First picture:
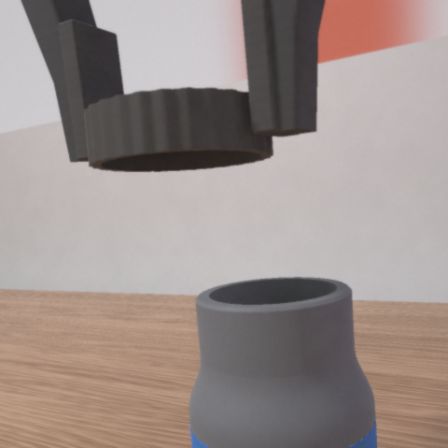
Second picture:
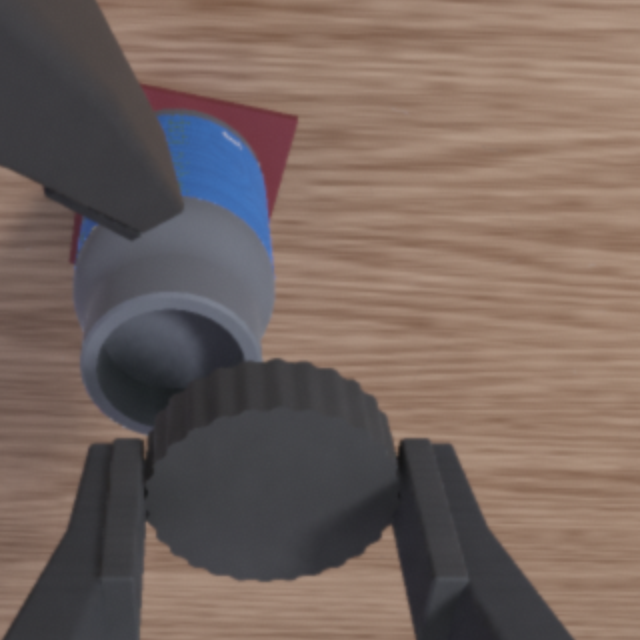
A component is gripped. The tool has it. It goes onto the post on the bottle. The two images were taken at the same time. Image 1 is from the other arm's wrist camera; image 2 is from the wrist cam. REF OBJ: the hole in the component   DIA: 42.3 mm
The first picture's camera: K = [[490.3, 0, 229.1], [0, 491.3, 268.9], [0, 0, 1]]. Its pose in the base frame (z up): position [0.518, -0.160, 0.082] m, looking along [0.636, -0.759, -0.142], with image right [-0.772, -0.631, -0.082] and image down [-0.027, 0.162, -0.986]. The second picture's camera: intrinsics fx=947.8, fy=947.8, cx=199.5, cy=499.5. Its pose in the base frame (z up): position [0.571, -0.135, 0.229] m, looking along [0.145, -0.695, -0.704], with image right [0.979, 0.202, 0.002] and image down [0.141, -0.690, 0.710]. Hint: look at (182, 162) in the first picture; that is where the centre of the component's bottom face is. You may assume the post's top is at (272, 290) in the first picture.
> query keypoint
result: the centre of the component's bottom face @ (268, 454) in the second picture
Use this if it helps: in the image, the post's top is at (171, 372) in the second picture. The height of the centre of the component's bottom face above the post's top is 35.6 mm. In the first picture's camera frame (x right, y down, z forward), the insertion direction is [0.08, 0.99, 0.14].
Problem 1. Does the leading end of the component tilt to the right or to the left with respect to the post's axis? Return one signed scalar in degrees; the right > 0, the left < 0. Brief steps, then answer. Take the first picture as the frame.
Leading end at (182, 162)
10 mm back along its center line: (179, 123)
If it were straight, that would be at (178, 122)
The difference has a component of 0.6 px to the right
At about 3.84 px/mm, that's 0.6 / 3.84 = 0.2 mm
Its back end leans asin(0.2 / 10) = 1° that way, so its leading end points to the left
So: -1
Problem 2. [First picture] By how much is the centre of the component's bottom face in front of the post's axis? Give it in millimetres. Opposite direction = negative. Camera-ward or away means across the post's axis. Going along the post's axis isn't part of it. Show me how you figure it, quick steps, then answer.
The first picture: leading end at (182, 162), post at (272, 290)
The second picture: leading end at (268, 454), post at (171, 372)
Let g be the gap along the axis, d the offset away from the first picture's camera, and s the offset to the right in the first picture
s ≈ -20.9 mm
In the first picture it looks 35.1 mm out along the axis: 0.98 g + 0.19 d + 0.02 s = 35.1
In the second picture it looks 15.2 mm out along the axis: 0.61 g + 0.68 d + 0.41 s = 15.2
Solving: g = 35.7 mm, d = 3.0 mm
So: -3.0
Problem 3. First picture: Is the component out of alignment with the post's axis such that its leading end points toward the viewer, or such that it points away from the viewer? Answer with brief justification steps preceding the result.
Leading end at (182, 162)
10 mm back along its center line: (179, 123)
If it were straight, that would be at (178, 122)
The difference has a component of 0.2 px away from the viewer
At about 0.69 px/mm, that's 0.2 / 0.69 = 0.3 mm
Its back end leans asin(0.3 / 10) = 2° that way, so its leading end points toward the viewer
So: toward
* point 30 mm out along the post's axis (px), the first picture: (264, 176)
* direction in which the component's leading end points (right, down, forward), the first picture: [0.07, 0.99, 0.11]
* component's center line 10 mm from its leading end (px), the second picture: (271, 492)
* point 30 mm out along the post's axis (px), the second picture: (168, 463)
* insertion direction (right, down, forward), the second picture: [0.00, -0.71, 0.70]
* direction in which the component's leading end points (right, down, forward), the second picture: [0.00, -0.74, 0.68]
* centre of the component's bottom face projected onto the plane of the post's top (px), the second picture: (260, 346)
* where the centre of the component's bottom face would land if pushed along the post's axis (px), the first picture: (195, 294)
